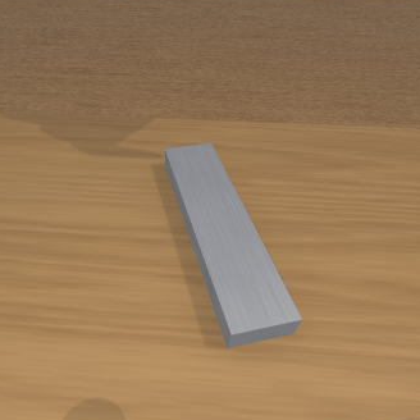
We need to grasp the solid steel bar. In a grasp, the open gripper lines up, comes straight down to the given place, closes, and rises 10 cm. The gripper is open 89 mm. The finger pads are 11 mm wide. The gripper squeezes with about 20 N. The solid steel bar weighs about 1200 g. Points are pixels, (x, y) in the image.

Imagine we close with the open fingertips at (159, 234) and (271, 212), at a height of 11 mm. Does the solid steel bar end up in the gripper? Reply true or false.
true
